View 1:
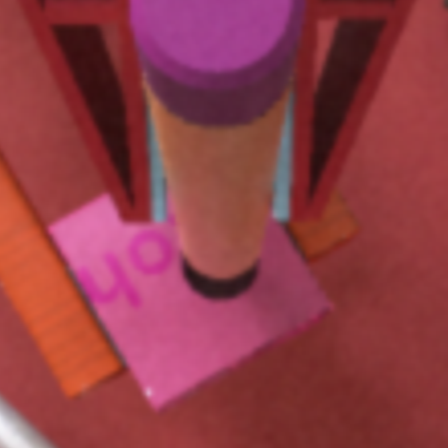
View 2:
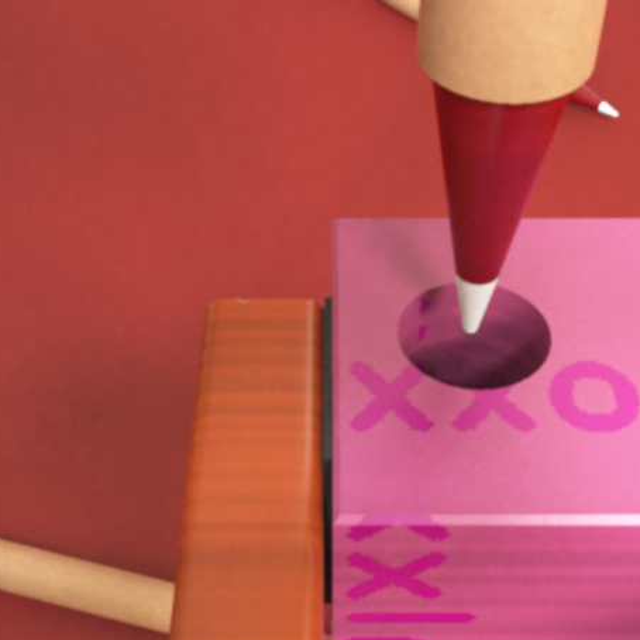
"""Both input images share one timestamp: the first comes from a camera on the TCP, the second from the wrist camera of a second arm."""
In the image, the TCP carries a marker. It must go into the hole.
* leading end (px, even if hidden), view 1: x=222, y=260
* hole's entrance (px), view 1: x=220, y=261
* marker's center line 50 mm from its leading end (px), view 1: x=221, y=210
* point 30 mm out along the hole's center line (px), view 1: x=219, y=235
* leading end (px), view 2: x=470, y=328
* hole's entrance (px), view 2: x=474, y=333
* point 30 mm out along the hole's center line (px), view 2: x=517, y=2
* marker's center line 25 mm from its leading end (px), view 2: x=503, y=62
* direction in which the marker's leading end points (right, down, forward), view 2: [0.00, 0.67, 0.74]
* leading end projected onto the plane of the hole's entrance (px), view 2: x=469, y=333
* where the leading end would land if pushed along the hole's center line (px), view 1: x=222, y=260
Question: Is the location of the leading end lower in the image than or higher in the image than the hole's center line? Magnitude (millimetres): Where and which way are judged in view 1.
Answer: 0 mm
